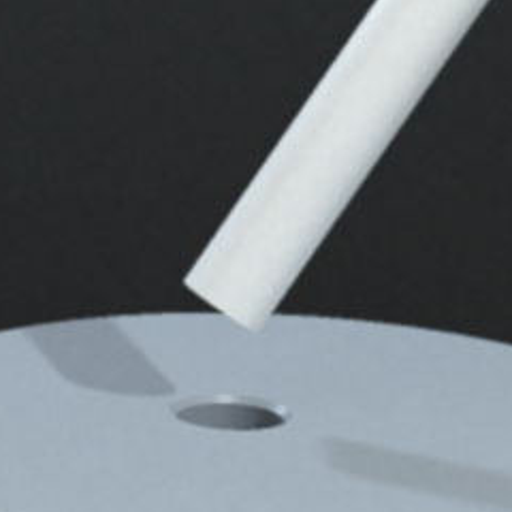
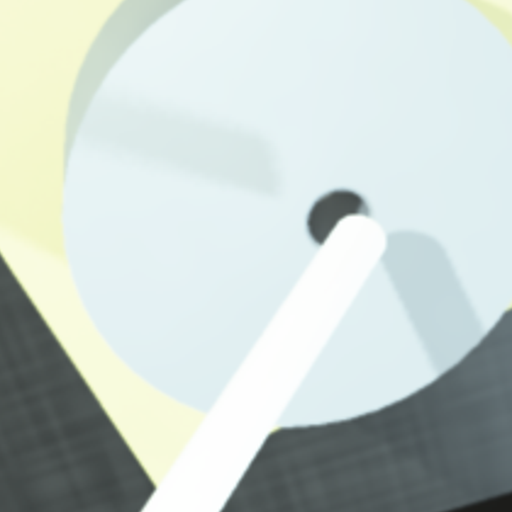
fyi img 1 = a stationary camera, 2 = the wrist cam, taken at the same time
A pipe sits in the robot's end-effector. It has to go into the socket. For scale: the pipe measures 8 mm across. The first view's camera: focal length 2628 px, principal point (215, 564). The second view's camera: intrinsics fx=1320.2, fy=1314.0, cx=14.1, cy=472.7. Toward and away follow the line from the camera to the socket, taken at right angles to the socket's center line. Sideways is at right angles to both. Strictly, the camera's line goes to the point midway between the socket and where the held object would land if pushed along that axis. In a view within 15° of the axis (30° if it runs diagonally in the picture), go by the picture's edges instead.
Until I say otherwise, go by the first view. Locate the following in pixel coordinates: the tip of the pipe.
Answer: (220, 307)
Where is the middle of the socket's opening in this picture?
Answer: (230, 412)
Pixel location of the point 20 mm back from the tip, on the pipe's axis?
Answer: (349, 120)
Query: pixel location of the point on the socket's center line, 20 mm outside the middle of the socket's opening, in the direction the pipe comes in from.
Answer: (242, 194)
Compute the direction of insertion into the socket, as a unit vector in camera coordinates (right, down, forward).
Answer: [-0.05, 0.94, 0.34]
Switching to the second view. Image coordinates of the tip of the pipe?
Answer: (359, 238)
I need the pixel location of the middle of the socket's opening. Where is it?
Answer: (339, 221)
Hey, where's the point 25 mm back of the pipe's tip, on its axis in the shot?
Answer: (298, 331)
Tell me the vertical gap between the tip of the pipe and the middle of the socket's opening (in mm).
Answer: 10
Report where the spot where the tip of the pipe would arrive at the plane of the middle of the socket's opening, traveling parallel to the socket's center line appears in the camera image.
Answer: (348, 218)
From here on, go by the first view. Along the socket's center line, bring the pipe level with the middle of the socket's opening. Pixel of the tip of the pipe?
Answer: (215, 411)
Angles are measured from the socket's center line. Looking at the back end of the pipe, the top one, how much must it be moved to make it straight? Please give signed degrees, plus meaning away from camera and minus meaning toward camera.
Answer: -11°
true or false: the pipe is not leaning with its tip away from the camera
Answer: true
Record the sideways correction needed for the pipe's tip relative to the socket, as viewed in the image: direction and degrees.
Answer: Right, 32°
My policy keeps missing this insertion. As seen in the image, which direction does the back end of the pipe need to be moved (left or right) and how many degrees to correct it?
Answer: Left, 32 degrees
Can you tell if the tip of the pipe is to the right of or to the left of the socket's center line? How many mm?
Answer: 1 mm left
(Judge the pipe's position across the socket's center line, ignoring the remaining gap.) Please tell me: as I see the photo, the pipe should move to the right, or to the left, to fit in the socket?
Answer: To the right
